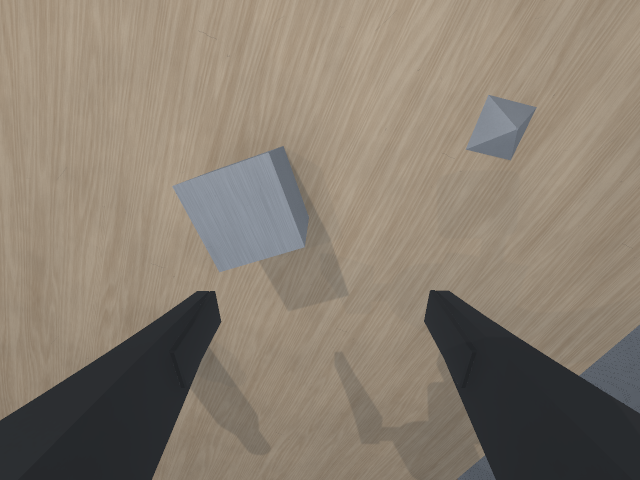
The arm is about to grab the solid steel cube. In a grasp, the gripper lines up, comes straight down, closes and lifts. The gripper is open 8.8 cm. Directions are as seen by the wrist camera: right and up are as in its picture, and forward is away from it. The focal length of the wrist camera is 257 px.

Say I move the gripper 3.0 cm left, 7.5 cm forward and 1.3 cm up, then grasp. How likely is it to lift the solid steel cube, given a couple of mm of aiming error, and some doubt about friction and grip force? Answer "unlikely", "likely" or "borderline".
unlikely

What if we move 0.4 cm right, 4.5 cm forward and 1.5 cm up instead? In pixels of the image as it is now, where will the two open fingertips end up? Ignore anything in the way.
(255, 262) and (401, 262)

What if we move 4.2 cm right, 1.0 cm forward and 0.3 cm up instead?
(317, 294) and (507, 293)

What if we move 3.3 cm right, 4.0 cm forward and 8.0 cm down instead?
(302, 427) and (454, 427)

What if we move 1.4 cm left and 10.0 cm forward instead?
(250, 274) and (358, 274)
